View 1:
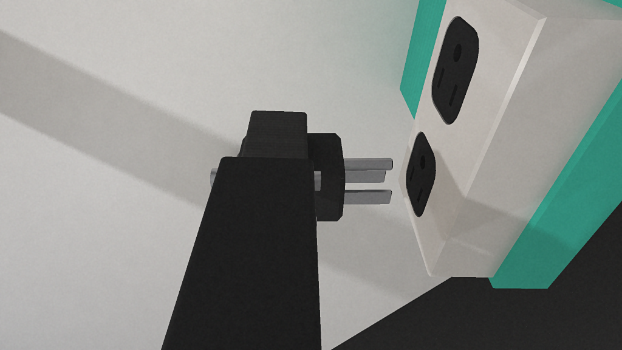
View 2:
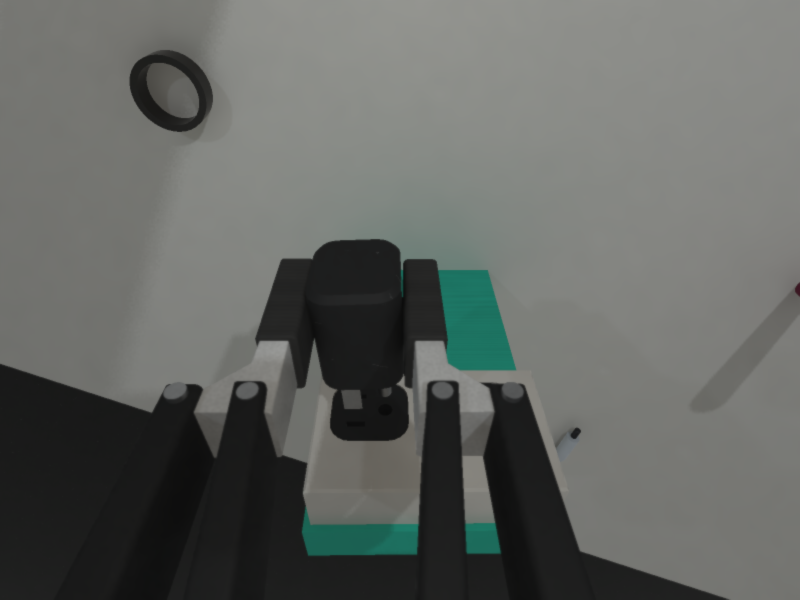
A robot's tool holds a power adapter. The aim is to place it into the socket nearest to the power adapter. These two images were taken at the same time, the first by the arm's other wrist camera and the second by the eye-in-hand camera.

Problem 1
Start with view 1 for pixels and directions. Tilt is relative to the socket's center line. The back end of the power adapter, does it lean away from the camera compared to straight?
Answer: Yes
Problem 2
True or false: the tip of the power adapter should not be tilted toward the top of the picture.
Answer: True
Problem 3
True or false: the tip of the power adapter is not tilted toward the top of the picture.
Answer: False
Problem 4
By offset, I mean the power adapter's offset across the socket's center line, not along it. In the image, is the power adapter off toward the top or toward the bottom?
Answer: Bottom
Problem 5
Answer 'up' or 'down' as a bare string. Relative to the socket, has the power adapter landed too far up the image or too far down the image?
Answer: down
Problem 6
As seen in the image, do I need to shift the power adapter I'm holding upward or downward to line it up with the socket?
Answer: upward
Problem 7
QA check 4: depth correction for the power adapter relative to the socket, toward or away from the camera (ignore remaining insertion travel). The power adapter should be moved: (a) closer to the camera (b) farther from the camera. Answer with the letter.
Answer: b
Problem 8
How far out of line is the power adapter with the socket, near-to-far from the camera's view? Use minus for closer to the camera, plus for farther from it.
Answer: -1 mm
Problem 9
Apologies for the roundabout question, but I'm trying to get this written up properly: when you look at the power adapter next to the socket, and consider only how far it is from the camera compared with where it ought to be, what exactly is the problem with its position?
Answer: It's too close to the camera
